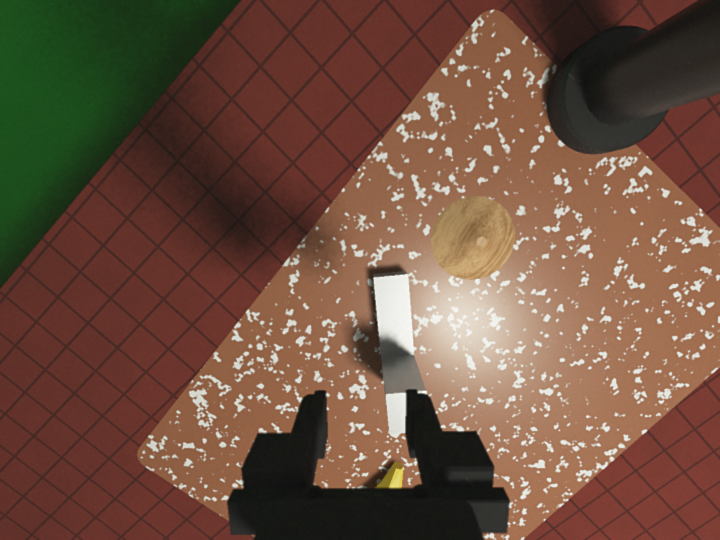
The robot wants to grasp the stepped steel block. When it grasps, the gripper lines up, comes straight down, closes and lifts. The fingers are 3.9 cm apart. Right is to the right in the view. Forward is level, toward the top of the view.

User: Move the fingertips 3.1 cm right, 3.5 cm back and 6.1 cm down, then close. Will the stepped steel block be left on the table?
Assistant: Yes.
